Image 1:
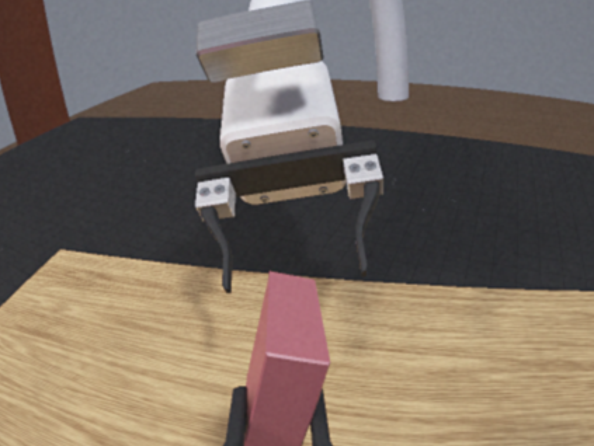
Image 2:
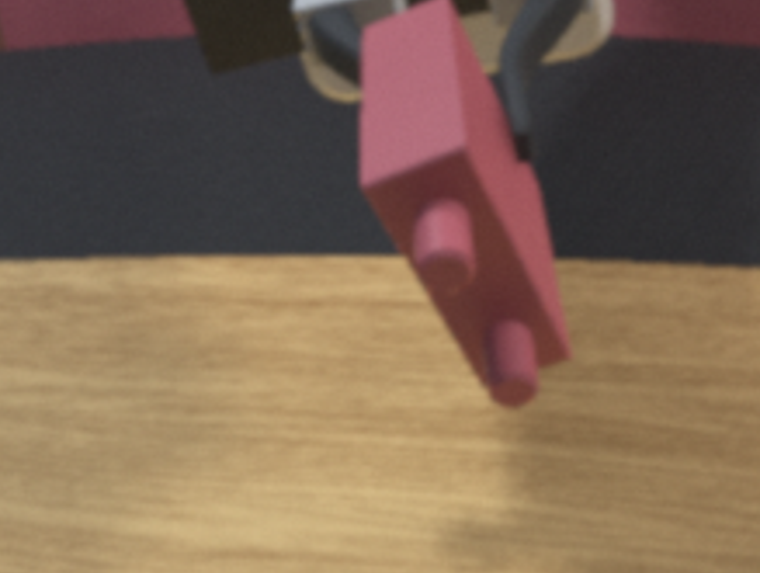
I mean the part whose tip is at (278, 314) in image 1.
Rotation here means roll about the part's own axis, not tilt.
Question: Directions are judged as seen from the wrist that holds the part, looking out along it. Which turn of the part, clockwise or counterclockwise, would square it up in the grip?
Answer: counterclockwise
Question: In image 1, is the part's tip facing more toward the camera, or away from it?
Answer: away
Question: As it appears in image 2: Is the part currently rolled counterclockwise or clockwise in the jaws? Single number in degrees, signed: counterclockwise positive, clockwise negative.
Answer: 12
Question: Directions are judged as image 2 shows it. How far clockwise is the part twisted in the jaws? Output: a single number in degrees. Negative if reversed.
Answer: -12
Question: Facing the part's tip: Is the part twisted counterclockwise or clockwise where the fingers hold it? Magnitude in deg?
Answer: counterclockwise, 12°
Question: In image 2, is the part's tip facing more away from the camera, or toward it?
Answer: toward
